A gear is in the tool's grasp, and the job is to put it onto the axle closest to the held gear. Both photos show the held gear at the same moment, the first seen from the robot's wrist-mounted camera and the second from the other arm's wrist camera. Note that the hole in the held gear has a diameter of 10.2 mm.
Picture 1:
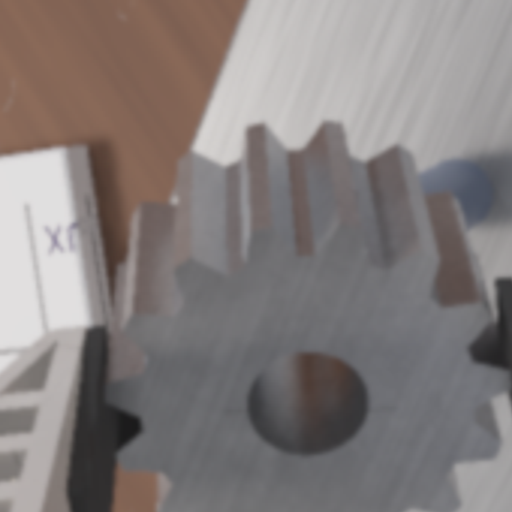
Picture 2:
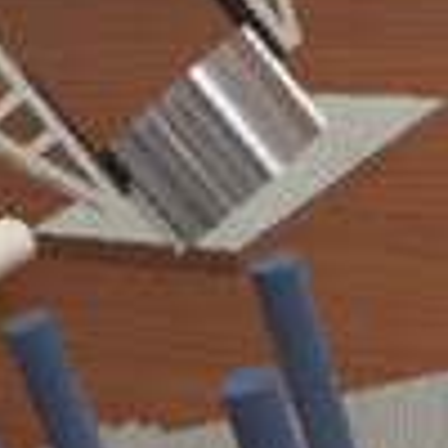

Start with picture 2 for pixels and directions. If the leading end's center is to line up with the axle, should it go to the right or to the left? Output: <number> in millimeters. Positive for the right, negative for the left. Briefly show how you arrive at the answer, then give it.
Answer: Leading end at x=251, y=189, axle at x=273, y=262
Gap along the axis ≈ 14.2 mm
Pushed straight on, it lands at x=274, y=264
Its miss has a component of 0.2 px to the right
Scale that way ≈ 5.65 px/mm
Offset = 0.2 / 5.65 = 0.0 mm
So: 0.0
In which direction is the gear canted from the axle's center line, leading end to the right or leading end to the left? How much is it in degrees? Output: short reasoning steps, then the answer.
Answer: Leading end at x=251, y=189
20 mm back along its center line: x=174, y=95
If it were straight, that would be at x=216, y=75
The difference has a component of 46.7 px to the left
At about 5.99 px/mm, that's 46.7 / 5.99 = 7.8 mm
Its rear end leans asin(7.8 / 20) = 23° that way, so its leading end points to the right
So: right, 23 degrees
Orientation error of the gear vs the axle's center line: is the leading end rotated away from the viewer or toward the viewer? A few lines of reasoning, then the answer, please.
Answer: If it were straight, the gear would be seen about 73° from end-on
It's seen about 86° from end-on
Its rear end leans 86 - 73 = 13° away from the viewer, so its leading end points toward the viewer
So: toward
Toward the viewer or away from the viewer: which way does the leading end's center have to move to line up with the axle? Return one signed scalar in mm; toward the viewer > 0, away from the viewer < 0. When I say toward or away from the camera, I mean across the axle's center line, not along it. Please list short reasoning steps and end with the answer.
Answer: Picture 2: leading end at x=251, y=189, axle at x=273, y=262
Picture 1: leading end at x=297, y=284, axle at x=338, y=270
Let g be the gap along the axis, d the offset away from picture 2's camera, and s the offset to the right in picture 2
s ≈ 0.0 mm
In picture 2 it looks 12.9 mm out along the axis: 0.94 g + 0.34 d = 12.9
In picture 1 it looks -1.0 mm across the axis (down is positive): 0.69 d - 0.72 s = -1.0
Solving: g = 14.2 mm, d = -1.4 mm
So: -1.4
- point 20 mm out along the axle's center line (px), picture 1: x=274, y=312
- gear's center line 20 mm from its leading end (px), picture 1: x=307, y=398
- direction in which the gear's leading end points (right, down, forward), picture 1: [0.00, -0.45, 0.89]
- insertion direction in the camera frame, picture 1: [0.36, -0.17, 0.92]
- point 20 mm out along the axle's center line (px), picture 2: x=240, y=155
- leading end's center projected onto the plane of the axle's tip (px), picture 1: x=340, y=257
